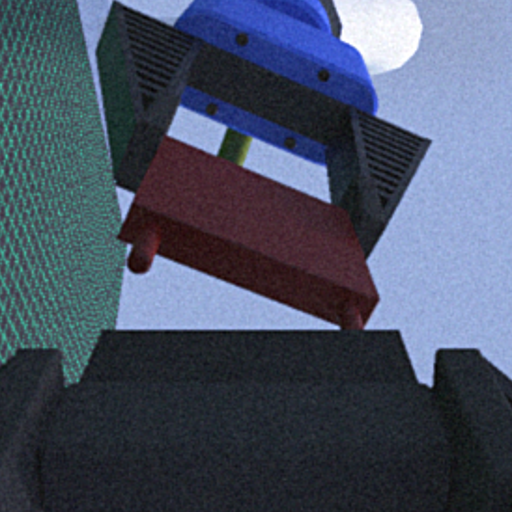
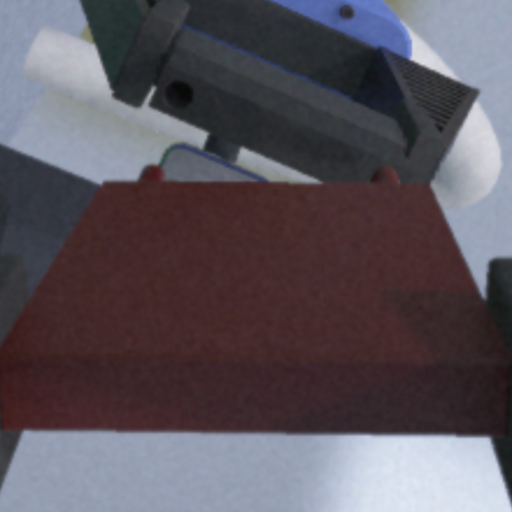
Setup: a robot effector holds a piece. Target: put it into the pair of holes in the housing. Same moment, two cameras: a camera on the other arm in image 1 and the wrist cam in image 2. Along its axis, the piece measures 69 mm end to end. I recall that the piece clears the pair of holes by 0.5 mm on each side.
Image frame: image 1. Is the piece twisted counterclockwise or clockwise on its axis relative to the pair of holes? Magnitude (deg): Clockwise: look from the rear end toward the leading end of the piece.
counterclockwise, 24°
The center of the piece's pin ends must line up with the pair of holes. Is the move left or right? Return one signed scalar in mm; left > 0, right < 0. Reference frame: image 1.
0
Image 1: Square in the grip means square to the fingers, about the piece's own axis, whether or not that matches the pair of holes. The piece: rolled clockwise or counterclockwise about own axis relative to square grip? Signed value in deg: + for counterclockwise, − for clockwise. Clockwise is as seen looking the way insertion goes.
0
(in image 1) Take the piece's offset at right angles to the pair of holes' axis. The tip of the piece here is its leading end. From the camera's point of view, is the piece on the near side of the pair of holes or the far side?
The near side.
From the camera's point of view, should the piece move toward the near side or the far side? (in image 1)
Toward the far side.
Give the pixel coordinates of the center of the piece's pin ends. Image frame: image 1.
(250, 308)
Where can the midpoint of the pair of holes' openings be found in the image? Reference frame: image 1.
(250, 351)
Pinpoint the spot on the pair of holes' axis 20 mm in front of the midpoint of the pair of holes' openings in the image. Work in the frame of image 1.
(252, 297)
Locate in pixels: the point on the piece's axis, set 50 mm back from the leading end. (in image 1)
(251, 210)
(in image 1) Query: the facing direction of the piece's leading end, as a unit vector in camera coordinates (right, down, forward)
[0.01, 0.29, -0.96]
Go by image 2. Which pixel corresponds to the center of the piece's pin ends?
(268, 175)
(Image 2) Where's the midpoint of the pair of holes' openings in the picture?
(281, 140)
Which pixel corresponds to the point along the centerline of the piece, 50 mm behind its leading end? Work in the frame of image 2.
(259, 309)
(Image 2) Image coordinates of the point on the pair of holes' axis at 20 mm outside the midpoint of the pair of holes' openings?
(282, 177)
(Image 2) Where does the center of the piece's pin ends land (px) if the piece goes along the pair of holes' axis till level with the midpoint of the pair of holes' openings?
(269, 166)
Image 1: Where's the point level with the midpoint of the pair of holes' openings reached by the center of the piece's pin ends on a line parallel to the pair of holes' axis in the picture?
(250, 322)
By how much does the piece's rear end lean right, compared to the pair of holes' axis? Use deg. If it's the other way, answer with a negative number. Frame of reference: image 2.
-1
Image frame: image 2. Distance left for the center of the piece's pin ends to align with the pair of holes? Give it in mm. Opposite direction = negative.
-2
